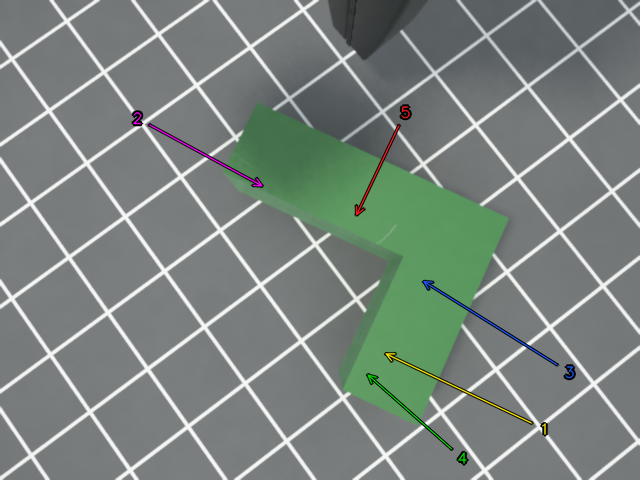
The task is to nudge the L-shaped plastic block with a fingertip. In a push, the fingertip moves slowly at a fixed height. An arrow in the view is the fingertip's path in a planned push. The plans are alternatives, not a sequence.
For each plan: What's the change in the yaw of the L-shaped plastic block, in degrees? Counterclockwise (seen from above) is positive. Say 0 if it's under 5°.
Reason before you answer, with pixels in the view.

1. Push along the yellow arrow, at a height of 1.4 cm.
Center of mass: (374, 247)
Path: (531, 423) to (386, 353)
Looking along the push, its line passes 3.3 cm left of the center of mass.
Pushing on the left turns it clockwise.
Answer: -22

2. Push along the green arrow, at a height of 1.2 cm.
Center of mass: (374, 247)
Path: (451, 449) to (368, 375)
Looking along the push, its line passes 3.6 cm left of the center of mass.
Pushing on the left turns it clockwise.
Answer: -20
